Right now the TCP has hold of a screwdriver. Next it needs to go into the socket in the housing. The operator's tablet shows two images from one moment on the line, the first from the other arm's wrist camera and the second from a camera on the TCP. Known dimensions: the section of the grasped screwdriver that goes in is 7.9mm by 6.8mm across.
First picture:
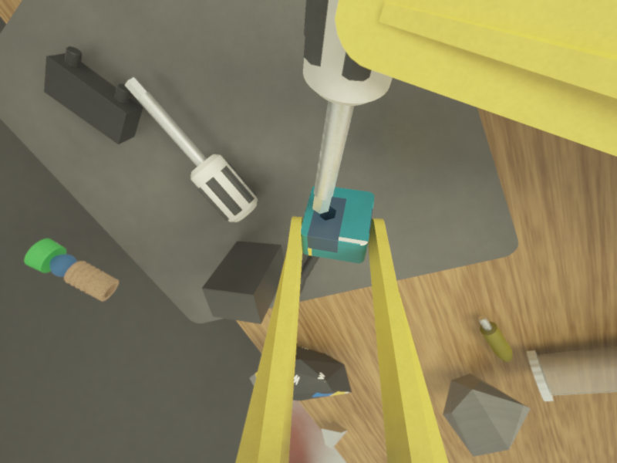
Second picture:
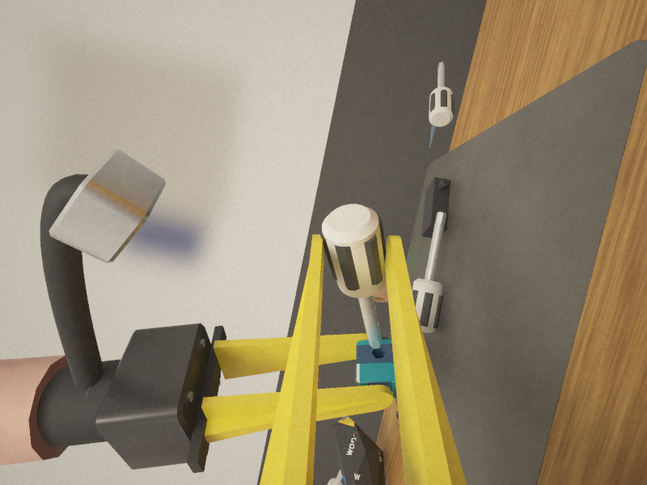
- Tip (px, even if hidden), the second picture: [375, 343]
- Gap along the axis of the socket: 5 mm
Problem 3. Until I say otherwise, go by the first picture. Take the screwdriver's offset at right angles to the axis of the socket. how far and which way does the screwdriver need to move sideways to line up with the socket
3 mm right
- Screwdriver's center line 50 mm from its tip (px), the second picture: [364, 292]
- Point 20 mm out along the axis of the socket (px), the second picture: [375, 330]
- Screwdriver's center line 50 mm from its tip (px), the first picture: [339, 110]
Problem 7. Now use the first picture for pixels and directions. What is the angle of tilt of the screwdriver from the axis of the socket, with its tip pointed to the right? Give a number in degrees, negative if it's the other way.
-7
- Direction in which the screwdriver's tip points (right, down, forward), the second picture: [0.21, 0.72, 0.66]
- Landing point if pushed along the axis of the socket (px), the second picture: [376, 348]
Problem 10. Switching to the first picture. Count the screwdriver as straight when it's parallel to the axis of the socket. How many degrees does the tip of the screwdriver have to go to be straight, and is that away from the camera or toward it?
3°, toward the camera
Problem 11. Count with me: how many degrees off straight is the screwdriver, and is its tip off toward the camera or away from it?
3 degrees, away from the camera.
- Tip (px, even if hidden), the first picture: [320, 207]
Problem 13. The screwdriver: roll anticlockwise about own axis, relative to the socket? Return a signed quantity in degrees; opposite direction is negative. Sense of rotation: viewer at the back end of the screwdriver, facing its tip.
5
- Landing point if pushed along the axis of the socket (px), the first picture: [320, 214]
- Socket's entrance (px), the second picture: [378, 352]
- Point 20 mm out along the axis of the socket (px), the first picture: [327, 181]
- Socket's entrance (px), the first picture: [327, 212]
